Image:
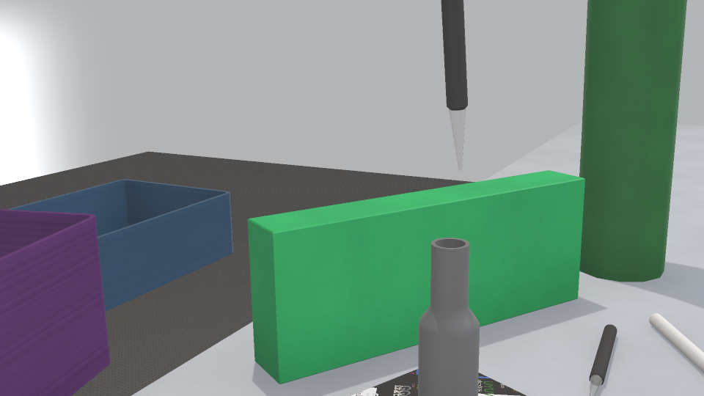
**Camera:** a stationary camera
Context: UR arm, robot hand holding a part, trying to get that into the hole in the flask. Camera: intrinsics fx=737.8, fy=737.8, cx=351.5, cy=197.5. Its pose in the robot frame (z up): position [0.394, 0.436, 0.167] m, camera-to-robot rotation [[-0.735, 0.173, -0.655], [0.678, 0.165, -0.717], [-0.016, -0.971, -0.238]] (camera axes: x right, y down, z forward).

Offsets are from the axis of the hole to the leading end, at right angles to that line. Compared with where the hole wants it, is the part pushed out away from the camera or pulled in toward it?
Pushed out
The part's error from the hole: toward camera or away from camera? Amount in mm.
Away from camera, 2.9 mm.
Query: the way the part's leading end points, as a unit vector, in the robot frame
[-0.10, 0.00, -0.99]
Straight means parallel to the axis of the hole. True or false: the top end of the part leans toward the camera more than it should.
True
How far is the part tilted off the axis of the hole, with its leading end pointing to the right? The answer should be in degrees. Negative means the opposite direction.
4
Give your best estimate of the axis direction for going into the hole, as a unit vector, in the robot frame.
[0.00, 0.00, -1.00]
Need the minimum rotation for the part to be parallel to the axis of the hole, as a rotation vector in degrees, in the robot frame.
[0, -6, 0]
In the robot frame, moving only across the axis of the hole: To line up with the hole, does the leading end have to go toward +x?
Yes
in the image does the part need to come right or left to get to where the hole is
left
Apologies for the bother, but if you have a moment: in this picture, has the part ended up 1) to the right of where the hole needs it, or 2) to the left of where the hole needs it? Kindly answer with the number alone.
1
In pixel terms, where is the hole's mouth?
x=450, y=243
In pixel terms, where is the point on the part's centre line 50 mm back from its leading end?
x=452, y=9
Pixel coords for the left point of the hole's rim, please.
x=435, y=242
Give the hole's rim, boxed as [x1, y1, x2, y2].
[435, 238, 465, 247]
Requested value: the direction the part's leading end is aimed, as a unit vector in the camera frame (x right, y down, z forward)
[0.09, 0.95, 0.31]
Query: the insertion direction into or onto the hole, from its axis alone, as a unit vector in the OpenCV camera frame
[0.02, 0.97, 0.24]
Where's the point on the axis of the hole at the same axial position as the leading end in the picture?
x=451, y=172
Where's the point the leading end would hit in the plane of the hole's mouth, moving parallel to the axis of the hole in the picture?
x=458, y=240
